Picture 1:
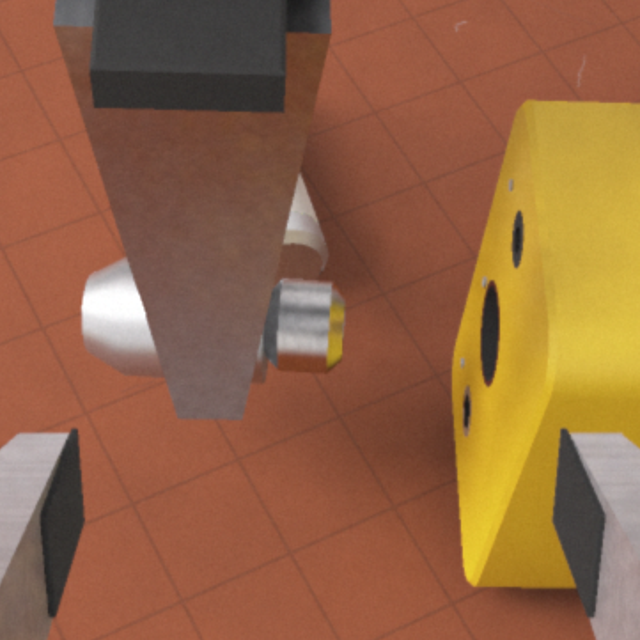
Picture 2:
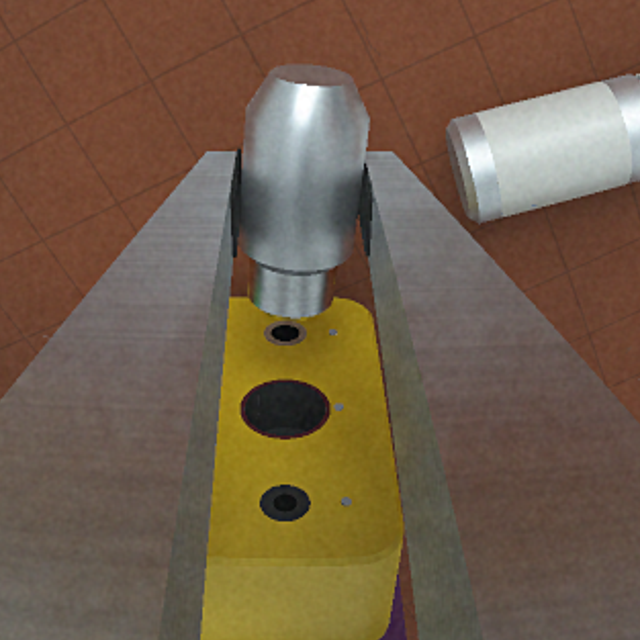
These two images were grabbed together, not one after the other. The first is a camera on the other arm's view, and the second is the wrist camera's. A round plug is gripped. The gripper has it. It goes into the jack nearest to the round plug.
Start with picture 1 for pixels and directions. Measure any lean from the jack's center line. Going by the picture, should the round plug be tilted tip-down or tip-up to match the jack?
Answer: tip-up
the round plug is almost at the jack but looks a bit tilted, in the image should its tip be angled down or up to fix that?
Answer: its tip should be angled up.
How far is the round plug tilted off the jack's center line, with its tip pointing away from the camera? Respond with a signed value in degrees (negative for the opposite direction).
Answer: -5.1
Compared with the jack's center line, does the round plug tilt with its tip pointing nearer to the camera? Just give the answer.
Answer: yes
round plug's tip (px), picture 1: [343, 328]
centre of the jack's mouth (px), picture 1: [489, 333]
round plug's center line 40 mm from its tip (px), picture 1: [126, 315]
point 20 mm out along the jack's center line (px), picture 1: [381, 331]
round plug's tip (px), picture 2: [289, 305]
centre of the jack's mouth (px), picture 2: [285, 408]
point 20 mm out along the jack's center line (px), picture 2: [285, 334]
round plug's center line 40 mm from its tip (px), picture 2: [308, 111]
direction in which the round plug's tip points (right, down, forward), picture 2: [-0.08, 0.92, 0.39]
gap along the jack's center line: 26.8 mm
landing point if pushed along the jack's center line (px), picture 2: [288, 406]
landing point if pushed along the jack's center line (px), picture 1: [489, 331]
